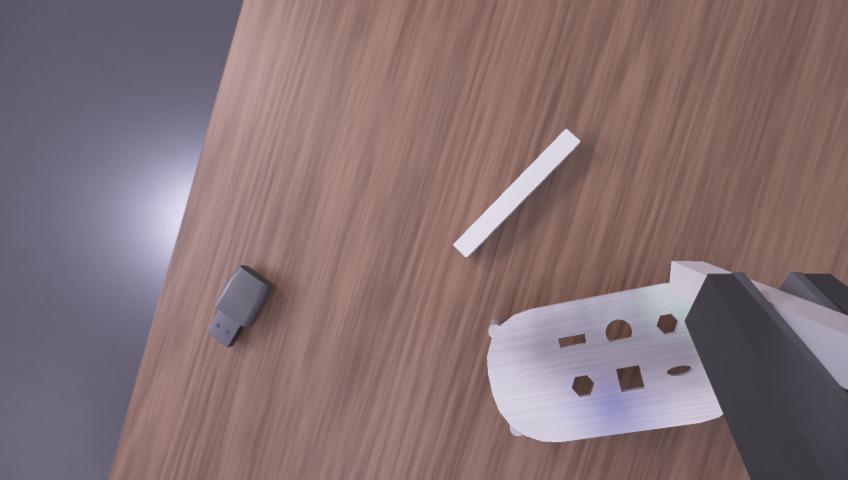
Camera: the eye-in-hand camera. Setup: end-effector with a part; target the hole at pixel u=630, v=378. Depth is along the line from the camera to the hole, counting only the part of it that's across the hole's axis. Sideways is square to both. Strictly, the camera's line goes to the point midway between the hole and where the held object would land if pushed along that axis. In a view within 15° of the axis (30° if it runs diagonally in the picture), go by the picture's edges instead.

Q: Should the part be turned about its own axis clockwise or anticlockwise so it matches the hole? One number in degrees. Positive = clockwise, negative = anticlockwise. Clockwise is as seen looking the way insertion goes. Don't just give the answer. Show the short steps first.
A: Across its tip, its midline runs from (683, 288) to (685, 262)
Matched to the hole, that would run from (686, 287) to (682, 262)
So it's rolled about 14° clockwise
Answer: -14

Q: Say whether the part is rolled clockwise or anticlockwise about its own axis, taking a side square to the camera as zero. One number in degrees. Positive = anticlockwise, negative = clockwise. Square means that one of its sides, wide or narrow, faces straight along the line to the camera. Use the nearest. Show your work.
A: Across its tip, its midline runs from (683, 288) to (685, 262)
Square to the camera, that would run from (678, 286) to (691, 263)
So it's rolled about 24° anticlockwise
Answer: +24

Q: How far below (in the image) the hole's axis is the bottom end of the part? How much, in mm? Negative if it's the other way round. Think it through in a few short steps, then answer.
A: Tip at (684, 275), hole at (630, 378)
Gap along the axis ≈ 41.7 mm
Pushed straight in, it lands at (638, 270)
Its miss has a component of 98.0 px toward the top of the picture
Scale that way ≈ 3.07 px/mm
Offset = 98.0 / 3.07 = 31.9 mm
Answer: -31.9

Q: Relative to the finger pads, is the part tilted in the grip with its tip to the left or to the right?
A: Right

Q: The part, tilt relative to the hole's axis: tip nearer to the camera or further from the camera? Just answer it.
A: Nearer

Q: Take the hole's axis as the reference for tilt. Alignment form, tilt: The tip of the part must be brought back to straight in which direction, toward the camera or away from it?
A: The tip must be brought back 13° away from the camera.

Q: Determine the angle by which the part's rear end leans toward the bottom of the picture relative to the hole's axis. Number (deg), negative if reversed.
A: +6

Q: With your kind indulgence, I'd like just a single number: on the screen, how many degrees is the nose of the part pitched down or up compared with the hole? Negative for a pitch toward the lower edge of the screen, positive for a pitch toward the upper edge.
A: +6°
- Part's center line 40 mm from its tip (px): (821, 338)
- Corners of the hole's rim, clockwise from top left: (615, 369), (640, 365), (646, 388), (621, 392)
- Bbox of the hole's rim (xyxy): [615, 365, 646, 392]
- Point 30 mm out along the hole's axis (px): (659, 409)
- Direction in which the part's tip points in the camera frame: [0.05, -0.16, 0.99]
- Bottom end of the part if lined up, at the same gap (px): (674, 425)
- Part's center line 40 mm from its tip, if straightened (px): (781, 286)
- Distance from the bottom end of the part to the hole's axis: 35.5 mm
